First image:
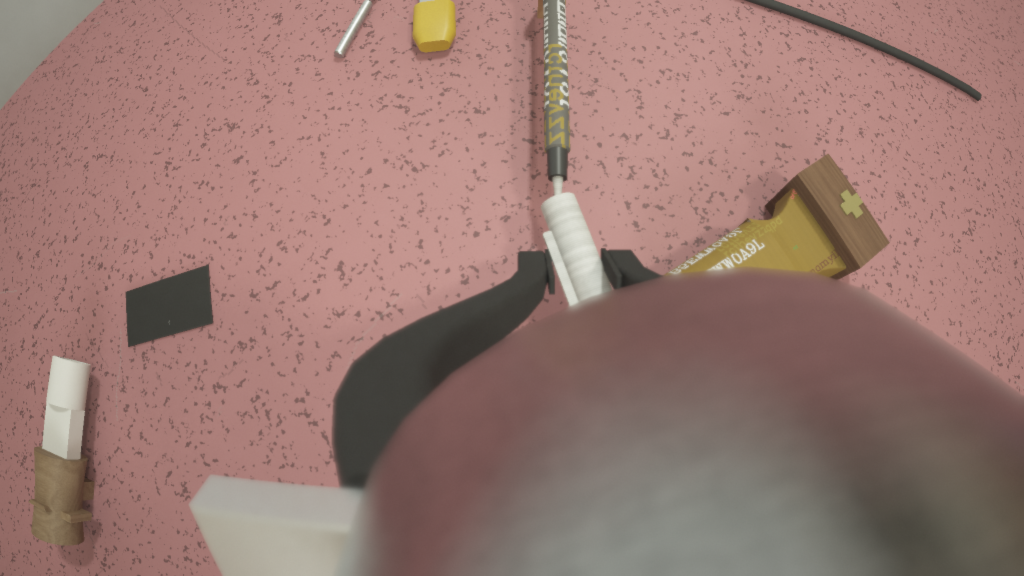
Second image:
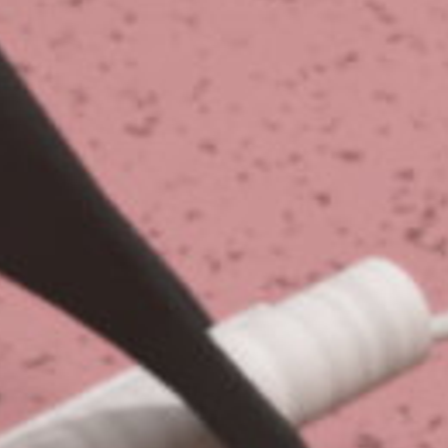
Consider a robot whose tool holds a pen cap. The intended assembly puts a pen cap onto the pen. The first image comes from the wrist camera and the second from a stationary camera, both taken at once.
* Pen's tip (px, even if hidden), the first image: [557, 196]
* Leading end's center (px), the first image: [557, 200]
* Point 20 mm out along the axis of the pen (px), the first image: [558, 262]
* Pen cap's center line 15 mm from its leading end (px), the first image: [576, 248]
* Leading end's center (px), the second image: [394, 312]
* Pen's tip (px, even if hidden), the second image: [420, 333]
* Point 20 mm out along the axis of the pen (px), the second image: [206, 380]
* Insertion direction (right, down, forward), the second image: [0.94, -0.20, 0.29]
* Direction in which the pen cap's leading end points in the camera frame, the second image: [0.76, -0.38, 0.53]
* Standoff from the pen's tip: 2.4 mm
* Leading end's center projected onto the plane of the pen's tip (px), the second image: [419, 307]
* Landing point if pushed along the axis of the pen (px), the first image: [557, 193]

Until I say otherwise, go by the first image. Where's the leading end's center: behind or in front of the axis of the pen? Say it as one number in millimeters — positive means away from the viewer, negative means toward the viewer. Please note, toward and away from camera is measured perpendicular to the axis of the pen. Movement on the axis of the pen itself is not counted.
-2.5

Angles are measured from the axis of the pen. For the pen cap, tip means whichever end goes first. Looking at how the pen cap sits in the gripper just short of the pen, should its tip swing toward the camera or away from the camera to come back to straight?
Its tip should swing 2° away from the camera.

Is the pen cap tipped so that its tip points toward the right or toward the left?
Its tip points toward the left.

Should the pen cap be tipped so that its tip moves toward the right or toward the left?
Its tip should move toward the right.

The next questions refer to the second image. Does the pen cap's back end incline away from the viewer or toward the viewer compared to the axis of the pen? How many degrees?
16 deg toward
